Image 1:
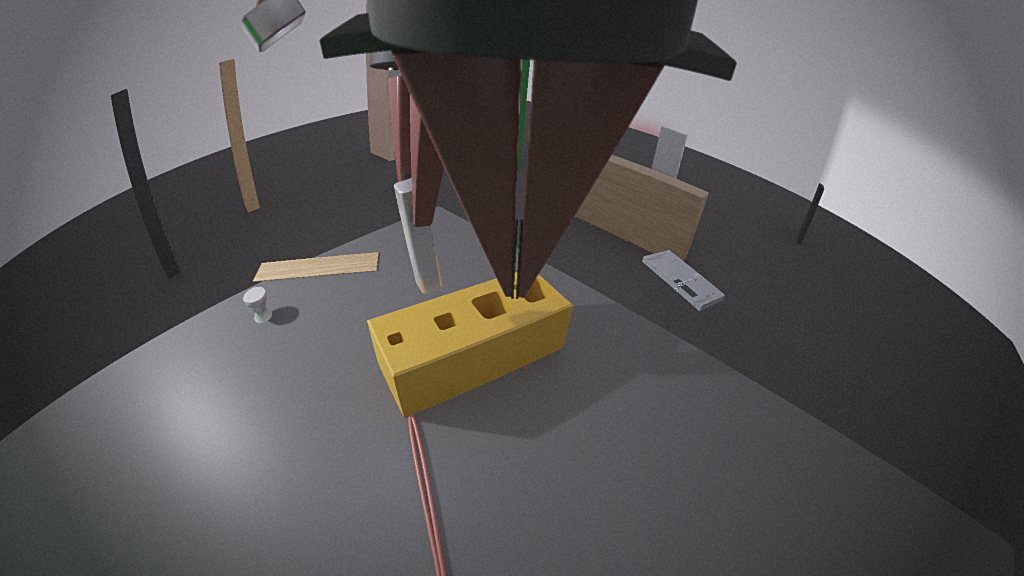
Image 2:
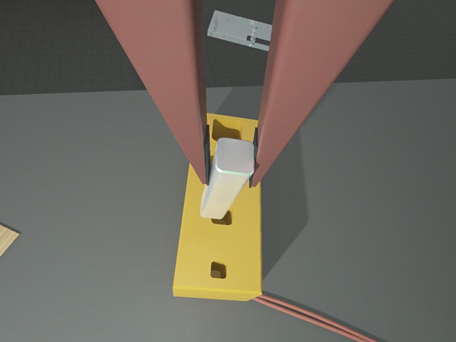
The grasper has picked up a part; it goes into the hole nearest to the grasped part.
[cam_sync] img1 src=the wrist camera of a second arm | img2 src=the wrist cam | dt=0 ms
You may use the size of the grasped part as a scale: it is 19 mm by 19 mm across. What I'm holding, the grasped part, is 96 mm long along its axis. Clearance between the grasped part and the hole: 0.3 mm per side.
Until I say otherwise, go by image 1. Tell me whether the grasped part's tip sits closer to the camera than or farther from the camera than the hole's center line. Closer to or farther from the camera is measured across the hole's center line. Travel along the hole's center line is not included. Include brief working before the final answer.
Image 1: leading end at (429, 284), hole at (446, 321)
Image 2: leading end at (212, 206), hole at (222, 214)
Let g be the gap along the axis, d the offset away from image 1's camera, and s the offset to the right in image 1
s ≈ -12.5 mm
In image 1 it looks 32.1 mm out along the axis: 0.73 g + 0.69 d + 0.02 s = 32.1
In image 2 it looks -9.3 mm across the axis (right is positive): -1.0 d + 0.08 s = -9.3
Solving: g = 36.5 mm, d = 8.3 mm
So: Farther

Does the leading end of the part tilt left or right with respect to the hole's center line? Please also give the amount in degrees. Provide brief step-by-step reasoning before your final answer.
Leading end at (429, 284)
50 mm back along its center line: (419, 237)
If it were straight, that would be at (426, 234)
The difference has a component of 7.0 px left
At about 1.27 px/mm, that's 7.0 / 1.27 = 5.5 mm
Its top leans asin(5.5 / 50) = 6° that way, so its leading end points right
So: Right, 6°

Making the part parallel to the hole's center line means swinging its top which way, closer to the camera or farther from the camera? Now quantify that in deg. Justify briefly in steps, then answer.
If it were straight, the part would be seen about 52° from end-on
It's seen about 49° from end-on
Its top leans 52 - 49 = 3° closer to the camera, so its leading end points farther from the camera
So: Farther, 3°

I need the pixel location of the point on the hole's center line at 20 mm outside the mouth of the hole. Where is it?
(445, 304)

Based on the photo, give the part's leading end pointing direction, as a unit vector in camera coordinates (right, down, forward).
[0.02, 0.75, 0.66]

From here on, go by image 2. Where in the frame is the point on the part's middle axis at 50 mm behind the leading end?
(221, 186)

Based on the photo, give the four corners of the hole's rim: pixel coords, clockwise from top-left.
(212, 203), (232, 205), (232, 225), (210, 223)

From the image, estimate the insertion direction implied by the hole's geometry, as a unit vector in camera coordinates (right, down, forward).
[-0.16, 0.49, 0.86]

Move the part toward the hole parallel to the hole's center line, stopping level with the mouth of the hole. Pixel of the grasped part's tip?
(208, 222)

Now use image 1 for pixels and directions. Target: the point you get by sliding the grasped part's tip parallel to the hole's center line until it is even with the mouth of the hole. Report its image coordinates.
(432, 315)

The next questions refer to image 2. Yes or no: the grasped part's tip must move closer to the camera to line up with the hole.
No

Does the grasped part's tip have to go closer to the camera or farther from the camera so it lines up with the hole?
Farther

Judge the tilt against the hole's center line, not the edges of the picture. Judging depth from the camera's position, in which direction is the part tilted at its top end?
Toward the camera's position

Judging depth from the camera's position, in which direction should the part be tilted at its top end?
Away from the camera's position
